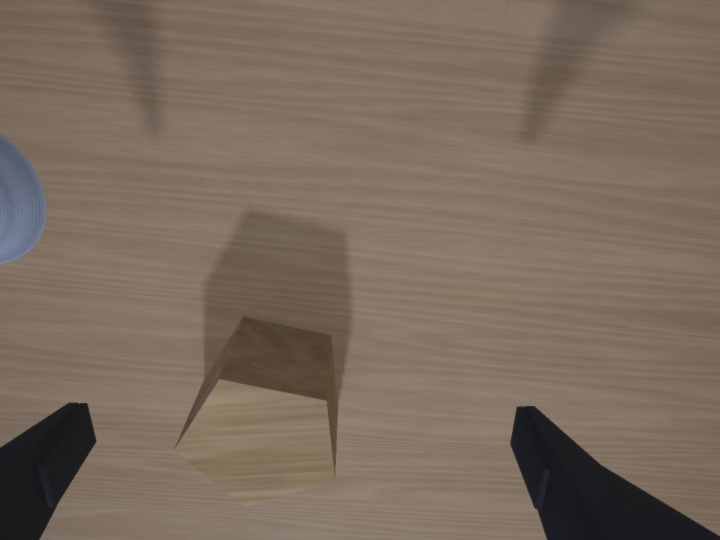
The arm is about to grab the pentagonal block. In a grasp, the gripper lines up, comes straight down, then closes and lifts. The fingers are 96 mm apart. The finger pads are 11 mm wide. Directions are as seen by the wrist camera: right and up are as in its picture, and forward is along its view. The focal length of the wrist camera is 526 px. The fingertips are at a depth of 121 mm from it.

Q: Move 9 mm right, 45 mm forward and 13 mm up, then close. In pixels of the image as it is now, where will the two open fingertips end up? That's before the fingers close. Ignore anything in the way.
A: [195, 338] and [501, 341]

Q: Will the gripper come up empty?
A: Yes
